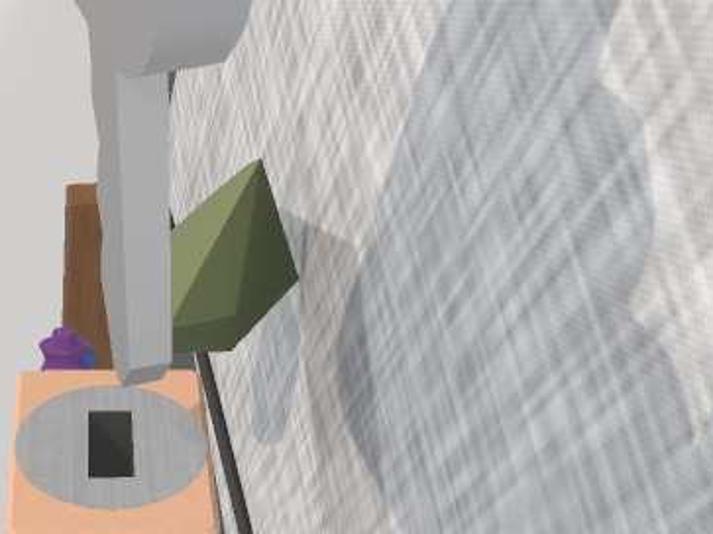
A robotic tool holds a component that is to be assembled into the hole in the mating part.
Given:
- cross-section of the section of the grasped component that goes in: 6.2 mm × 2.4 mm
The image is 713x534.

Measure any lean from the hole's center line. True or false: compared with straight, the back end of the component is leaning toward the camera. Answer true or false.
true
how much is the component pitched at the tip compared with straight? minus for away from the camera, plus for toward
-2.5°
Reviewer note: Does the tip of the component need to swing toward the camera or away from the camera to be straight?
The tip needs to swing 2.5° toward the camera.
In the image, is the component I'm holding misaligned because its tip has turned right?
Yes
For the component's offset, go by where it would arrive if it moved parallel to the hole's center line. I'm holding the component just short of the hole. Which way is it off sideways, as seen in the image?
Right.
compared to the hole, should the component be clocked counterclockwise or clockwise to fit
clockwise
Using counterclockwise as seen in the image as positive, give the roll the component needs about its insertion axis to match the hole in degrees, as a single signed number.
-13.2
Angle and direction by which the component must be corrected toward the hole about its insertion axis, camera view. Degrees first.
13.2° clockwise
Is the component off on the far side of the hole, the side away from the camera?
No
